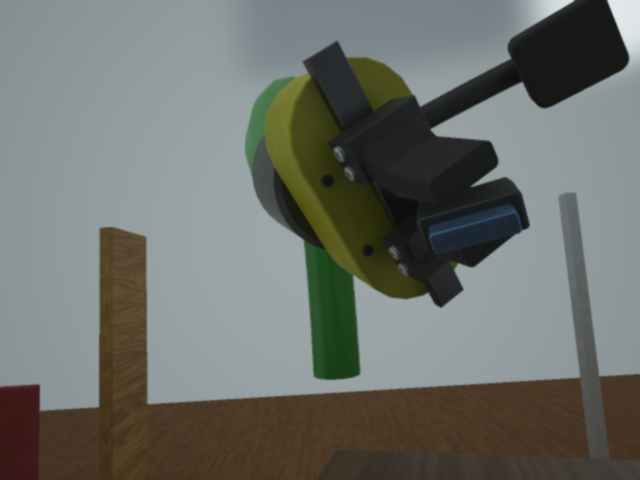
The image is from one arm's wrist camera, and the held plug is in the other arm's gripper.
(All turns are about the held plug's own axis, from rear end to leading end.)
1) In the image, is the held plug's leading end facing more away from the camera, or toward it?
Toward
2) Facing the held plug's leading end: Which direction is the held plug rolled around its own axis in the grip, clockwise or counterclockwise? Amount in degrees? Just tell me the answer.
7° clockwise
